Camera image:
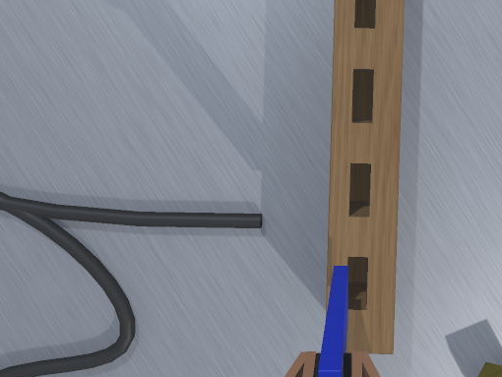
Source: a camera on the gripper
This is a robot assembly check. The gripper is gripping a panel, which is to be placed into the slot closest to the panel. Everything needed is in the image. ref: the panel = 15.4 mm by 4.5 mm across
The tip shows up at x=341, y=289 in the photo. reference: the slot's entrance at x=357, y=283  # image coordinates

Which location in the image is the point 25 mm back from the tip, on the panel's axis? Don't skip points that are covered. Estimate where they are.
x=338, y=320
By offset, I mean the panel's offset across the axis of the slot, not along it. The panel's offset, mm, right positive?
-5.1 mm
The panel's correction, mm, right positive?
5.1 mm
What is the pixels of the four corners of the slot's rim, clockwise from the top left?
x=347, y=256, x=368, y=257, x=366, y=310, x=346, y=309
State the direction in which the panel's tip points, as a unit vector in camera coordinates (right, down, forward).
[0.00, -0.03, 1.00]
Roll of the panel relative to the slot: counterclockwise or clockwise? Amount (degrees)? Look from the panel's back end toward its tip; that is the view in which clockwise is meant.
Counterclockwise, 2 degrees
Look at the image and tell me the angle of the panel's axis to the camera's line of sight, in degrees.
19 degrees
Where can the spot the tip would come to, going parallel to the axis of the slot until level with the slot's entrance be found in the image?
x=341, y=283
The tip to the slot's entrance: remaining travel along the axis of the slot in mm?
6.3 mm
